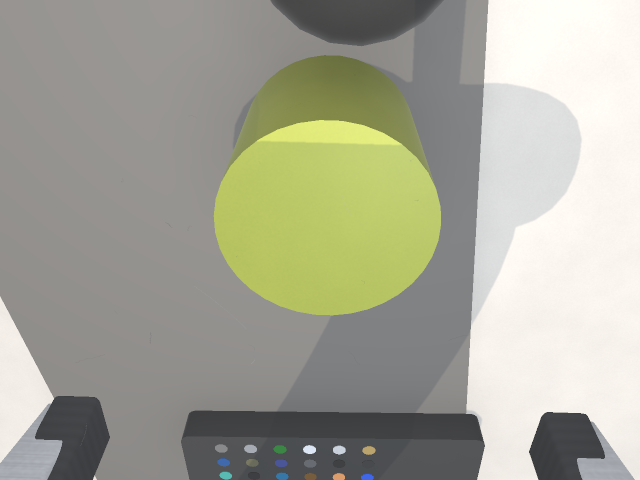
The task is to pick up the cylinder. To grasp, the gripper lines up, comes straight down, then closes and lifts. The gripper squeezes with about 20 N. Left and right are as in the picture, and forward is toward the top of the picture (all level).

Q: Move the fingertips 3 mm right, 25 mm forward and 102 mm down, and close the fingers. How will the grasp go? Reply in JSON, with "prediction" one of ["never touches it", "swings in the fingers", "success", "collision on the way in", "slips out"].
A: {"prediction": "slips out"}

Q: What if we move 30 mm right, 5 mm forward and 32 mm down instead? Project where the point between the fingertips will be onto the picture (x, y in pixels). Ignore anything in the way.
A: (461, 291)

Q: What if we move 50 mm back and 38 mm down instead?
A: (322, 430)

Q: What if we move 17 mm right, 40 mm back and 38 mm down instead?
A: (387, 408)
